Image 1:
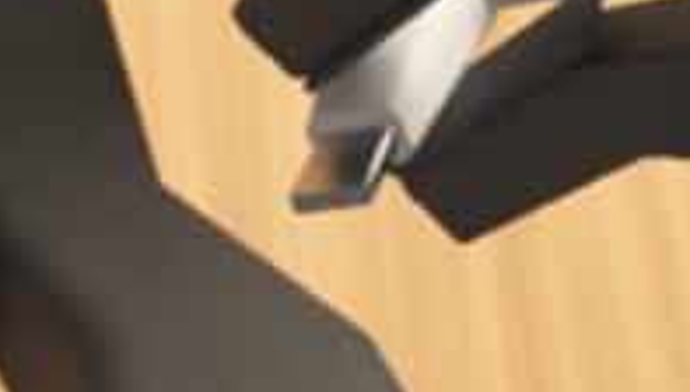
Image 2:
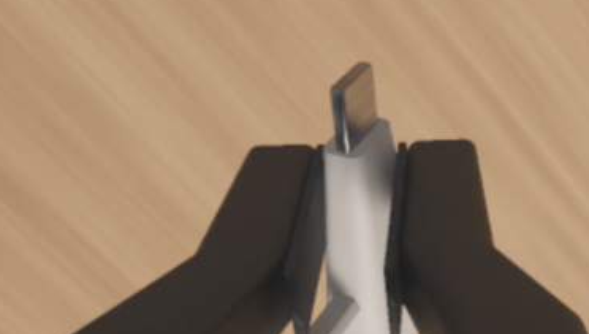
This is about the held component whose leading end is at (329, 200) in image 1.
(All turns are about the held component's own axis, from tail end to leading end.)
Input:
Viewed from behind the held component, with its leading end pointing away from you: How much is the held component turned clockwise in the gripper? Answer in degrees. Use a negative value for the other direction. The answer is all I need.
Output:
-24

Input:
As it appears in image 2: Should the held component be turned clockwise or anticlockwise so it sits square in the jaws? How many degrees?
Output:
24 deg anticlockwise
